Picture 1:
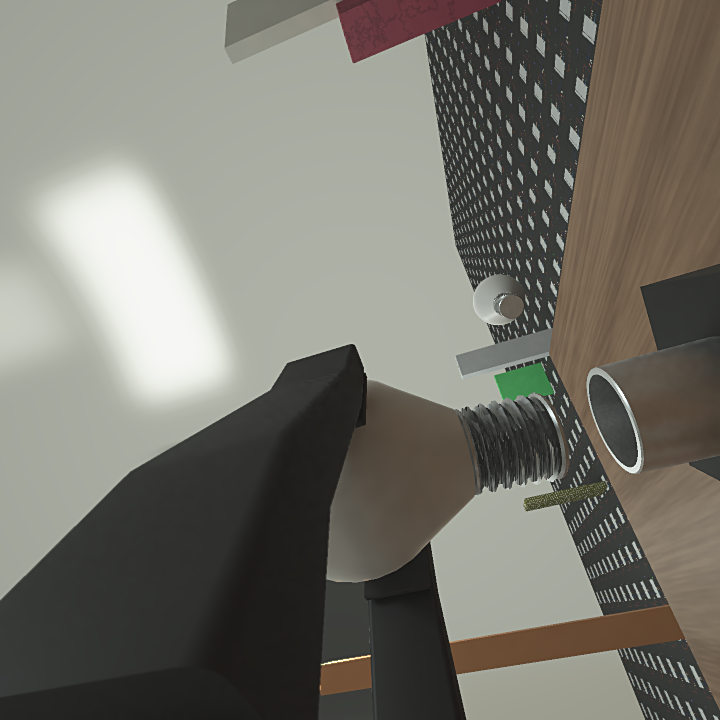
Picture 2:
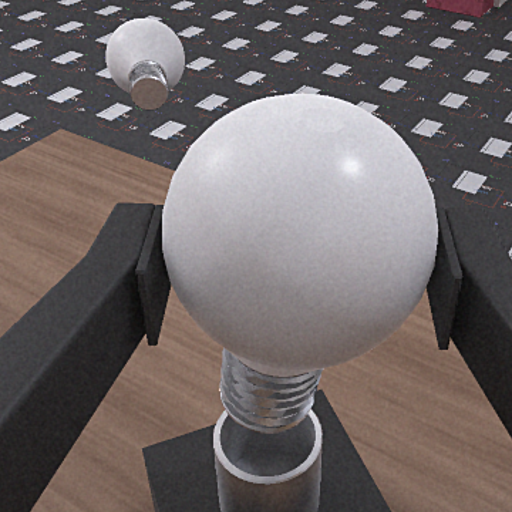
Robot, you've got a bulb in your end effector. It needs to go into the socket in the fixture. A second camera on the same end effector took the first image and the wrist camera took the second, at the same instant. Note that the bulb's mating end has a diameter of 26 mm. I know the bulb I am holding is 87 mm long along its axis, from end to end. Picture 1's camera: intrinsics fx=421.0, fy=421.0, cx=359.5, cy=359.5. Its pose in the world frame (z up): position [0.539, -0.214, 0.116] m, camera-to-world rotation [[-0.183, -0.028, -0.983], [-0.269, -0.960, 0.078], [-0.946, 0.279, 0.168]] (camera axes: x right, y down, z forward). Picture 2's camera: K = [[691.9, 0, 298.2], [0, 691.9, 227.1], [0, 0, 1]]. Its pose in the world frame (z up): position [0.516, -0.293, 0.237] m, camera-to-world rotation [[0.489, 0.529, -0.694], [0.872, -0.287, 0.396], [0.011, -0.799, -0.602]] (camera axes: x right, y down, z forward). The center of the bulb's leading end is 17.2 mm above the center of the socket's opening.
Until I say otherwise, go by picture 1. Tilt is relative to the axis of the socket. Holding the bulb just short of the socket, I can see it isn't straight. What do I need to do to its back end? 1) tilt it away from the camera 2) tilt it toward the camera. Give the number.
1

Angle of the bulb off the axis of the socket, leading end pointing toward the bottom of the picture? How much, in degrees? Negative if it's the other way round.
2.5

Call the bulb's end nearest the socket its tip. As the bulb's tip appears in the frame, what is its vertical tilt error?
Tip tilted down
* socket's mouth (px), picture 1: (611, 419)
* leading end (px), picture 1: (549, 434)
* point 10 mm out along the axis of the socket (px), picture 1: (574, 428)
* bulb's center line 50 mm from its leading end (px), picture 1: (381, 467)
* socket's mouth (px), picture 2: (267, 434)
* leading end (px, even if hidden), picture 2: (266, 393)
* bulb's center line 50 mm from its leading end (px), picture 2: (293, 262)
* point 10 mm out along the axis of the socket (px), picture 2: (267, 411)
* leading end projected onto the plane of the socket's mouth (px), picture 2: (267, 433)
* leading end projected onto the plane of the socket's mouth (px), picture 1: (610, 419)

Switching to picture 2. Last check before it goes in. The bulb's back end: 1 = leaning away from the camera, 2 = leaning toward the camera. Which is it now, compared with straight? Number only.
2

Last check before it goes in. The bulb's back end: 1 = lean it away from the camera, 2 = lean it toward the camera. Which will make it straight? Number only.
1
